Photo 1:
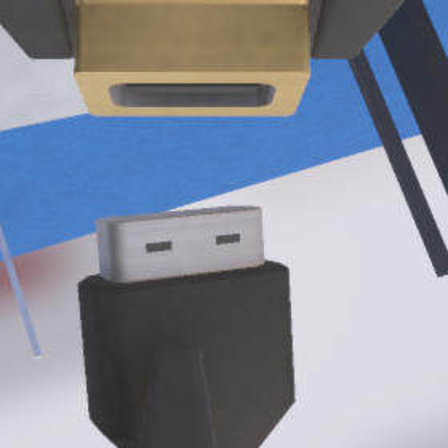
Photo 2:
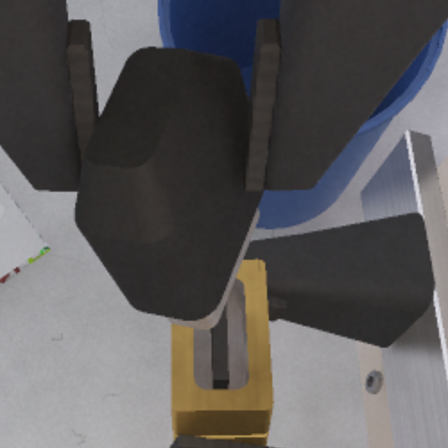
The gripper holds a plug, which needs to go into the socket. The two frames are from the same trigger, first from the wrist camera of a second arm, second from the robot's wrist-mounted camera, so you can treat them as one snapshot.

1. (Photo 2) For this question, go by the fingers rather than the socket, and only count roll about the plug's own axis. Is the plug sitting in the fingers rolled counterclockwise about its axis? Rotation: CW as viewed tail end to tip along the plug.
No

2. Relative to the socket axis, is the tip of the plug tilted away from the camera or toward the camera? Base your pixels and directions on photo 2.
Away

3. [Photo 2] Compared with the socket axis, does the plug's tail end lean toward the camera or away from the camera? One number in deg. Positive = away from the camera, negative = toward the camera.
-5

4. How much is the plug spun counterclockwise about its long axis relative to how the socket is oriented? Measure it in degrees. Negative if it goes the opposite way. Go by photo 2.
-22

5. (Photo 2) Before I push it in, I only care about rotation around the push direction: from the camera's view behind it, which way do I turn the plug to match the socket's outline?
Counterclockwise

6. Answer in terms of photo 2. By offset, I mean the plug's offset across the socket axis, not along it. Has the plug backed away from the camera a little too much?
Yes

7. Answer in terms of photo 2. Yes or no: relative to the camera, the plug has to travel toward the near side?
Yes
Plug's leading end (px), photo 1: [179, 212]
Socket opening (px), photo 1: [192, 95]
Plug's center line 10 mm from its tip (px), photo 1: [185, 292]
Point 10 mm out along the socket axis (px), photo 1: [192, 174]
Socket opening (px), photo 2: [220, 331]
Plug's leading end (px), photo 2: [213, 264]
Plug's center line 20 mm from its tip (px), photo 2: [170, 171]
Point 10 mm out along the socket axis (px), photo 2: [221, 292]
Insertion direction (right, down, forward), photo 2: [0.04, 0.45, 0.89]
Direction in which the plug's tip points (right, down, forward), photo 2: [0.31, 0.37, 0.88]
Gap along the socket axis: 14.5 mm
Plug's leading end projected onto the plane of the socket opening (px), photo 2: [211, 323]
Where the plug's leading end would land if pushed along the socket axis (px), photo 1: [180, 99]
